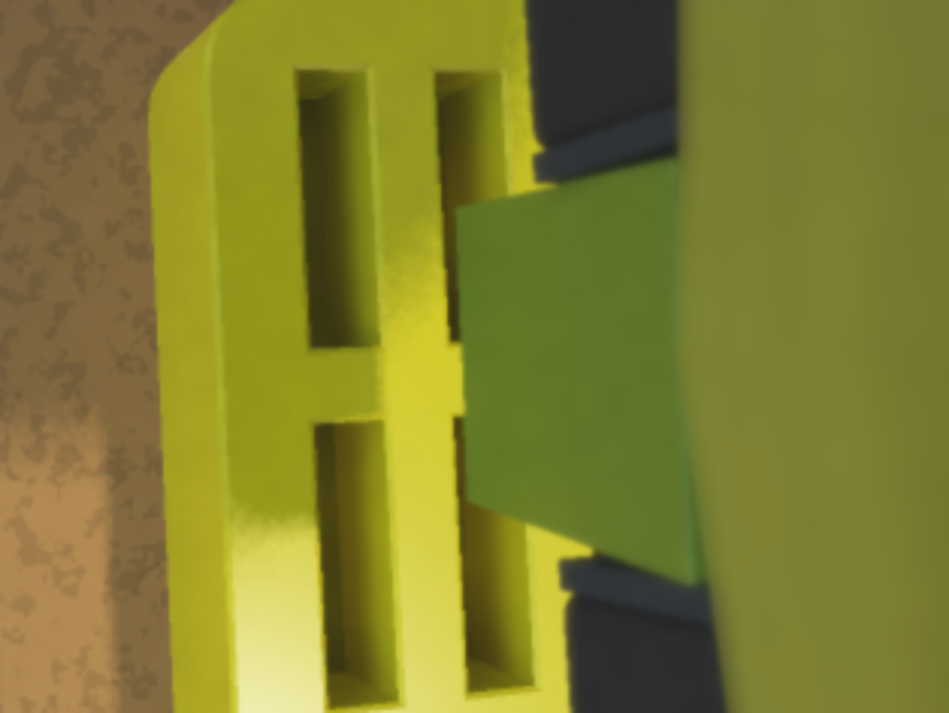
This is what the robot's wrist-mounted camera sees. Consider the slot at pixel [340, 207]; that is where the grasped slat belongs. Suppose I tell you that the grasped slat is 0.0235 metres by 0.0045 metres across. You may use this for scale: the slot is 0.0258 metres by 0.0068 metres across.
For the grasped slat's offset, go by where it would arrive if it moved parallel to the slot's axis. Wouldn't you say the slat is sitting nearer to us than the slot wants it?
No
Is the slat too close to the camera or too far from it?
Too far
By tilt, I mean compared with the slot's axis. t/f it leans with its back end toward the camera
true
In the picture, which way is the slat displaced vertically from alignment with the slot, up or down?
Down
